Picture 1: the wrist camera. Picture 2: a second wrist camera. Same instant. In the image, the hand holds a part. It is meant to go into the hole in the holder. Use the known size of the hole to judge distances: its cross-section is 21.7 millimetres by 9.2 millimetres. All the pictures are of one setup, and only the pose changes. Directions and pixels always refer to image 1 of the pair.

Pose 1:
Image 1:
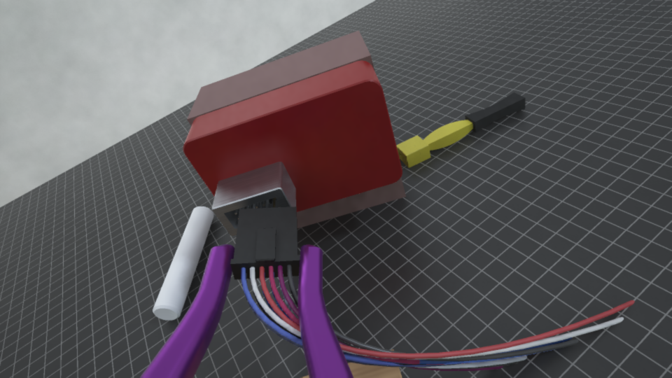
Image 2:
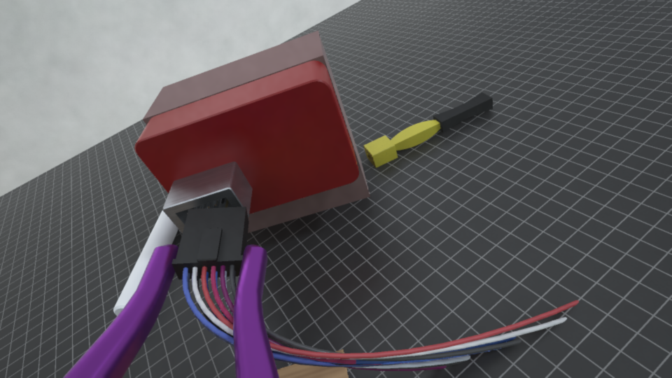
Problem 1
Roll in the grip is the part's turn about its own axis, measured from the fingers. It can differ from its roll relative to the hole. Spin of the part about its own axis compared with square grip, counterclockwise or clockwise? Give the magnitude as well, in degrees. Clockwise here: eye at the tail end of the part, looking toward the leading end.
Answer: 0°
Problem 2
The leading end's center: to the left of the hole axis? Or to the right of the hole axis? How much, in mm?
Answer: 5.6 mm right
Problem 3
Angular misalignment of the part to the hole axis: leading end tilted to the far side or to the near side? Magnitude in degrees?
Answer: 4° to the near side
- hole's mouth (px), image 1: (254, 213)
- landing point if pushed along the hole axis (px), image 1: (269, 208)
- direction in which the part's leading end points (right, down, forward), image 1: [-0.09, -0.69, 0.72]
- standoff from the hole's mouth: 3.6 mm

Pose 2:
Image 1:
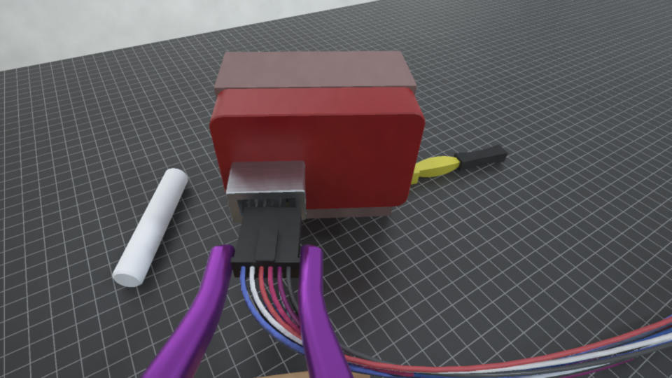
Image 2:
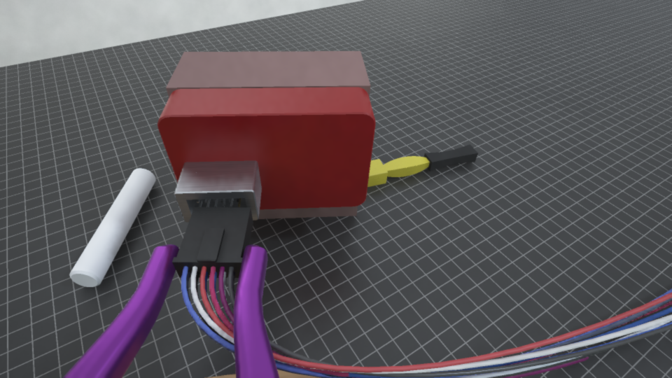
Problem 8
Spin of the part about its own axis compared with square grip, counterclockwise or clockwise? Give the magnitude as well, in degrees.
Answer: 0°
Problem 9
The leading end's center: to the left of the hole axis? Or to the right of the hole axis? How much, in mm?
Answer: 2.6 mm right
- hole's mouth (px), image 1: (267, 207)
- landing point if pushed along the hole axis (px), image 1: (274, 210)
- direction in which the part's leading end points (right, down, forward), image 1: [-0.01, -0.70, 0.72]
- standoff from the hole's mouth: 2.0 mm

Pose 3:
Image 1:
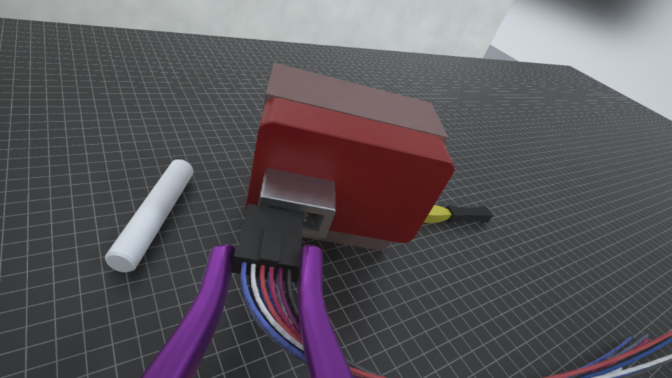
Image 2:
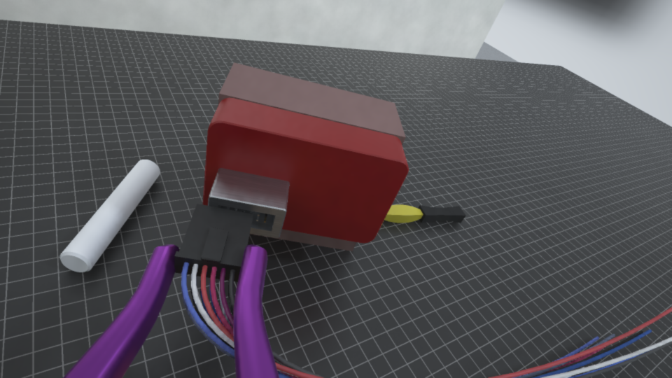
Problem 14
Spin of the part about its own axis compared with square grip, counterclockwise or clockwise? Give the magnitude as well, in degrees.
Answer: 15° clockwise
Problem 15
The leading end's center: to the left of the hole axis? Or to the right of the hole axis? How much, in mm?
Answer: 7.9 mm left
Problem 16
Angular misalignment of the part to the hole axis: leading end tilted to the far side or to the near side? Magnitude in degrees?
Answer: 1° to the near side
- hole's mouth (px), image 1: (294, 218)
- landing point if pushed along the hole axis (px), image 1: (274, 215)
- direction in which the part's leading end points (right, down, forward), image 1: [-0.01, -0.66, 0.75]
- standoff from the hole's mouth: 0.3 mm

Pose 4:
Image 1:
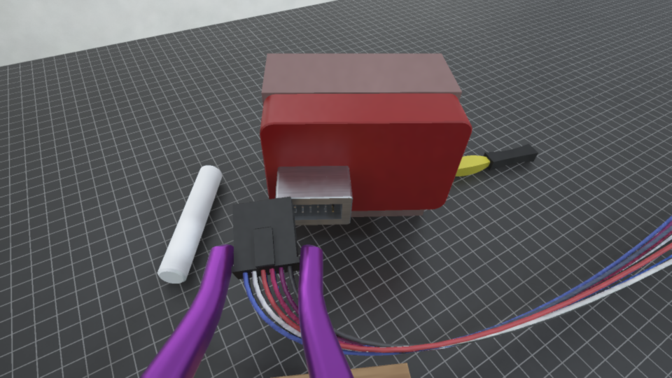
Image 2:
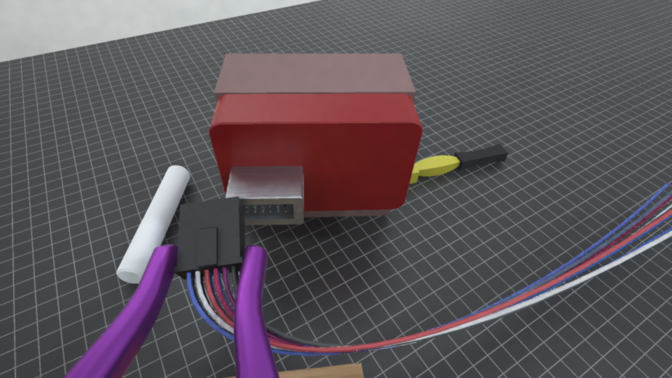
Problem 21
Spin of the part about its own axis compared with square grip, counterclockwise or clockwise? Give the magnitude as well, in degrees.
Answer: 3° counterclockwise
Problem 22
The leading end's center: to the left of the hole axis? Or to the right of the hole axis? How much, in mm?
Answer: 19.2 mm left
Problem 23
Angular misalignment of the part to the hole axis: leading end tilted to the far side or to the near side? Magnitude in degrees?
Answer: 14° to the near side
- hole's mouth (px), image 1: (314, 212)
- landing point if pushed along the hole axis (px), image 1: (264, 201)
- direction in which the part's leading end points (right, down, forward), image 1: [-0.14, -0.87, 0.47]
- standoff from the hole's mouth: 2.0 mm

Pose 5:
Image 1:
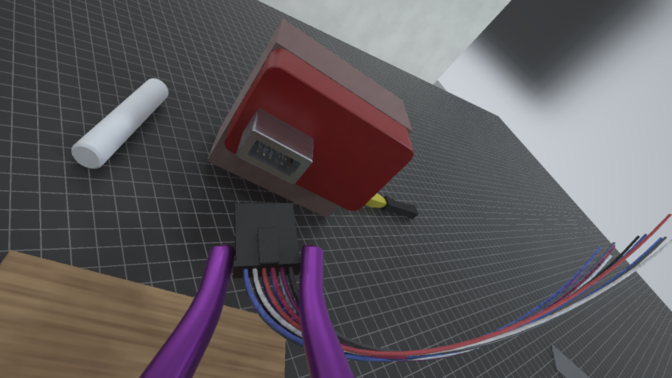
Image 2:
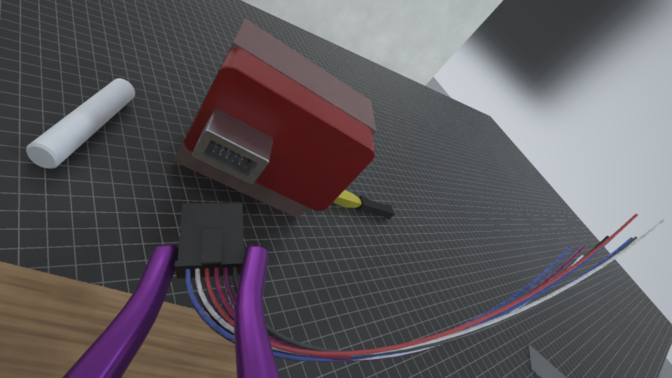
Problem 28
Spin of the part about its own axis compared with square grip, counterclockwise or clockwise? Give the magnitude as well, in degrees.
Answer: 12° clockwise
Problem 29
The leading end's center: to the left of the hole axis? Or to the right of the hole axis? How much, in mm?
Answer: 0.9 mm left
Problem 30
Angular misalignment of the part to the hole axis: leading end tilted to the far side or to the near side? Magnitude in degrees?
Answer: 9° to the near side
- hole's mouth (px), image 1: (274, 159)
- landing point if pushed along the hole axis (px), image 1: (271, 162)
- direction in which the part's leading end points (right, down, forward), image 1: [-0.17, -0.79, 0.59]
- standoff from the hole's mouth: 28.8 mm
